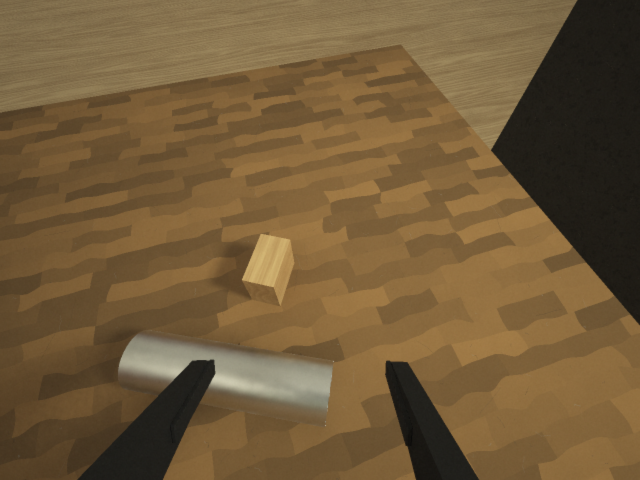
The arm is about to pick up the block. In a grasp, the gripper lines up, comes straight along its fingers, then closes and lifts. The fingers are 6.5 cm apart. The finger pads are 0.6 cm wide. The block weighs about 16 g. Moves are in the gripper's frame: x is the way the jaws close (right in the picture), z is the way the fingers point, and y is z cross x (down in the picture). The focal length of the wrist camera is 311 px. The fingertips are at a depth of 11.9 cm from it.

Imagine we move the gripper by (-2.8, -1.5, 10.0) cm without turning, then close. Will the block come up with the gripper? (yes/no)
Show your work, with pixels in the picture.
Open fingertips: (224, 257) and (318, 257)
Their height above the table: 2.7 cm
Way in: clear.
The fingers overlap it by 1.3 cm from their tips.
Width at the pads: 2.3 cm
Once gripped, the pads press on it about 5° from head-on.
Weight: about 16 g
Center of mass: (270, 270)
The pads can hold that.
Answer: yes

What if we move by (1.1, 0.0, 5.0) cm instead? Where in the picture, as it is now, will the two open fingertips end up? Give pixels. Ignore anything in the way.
(267, 309) and (388, 309)

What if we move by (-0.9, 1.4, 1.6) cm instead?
(211, 370) and (357, 371)
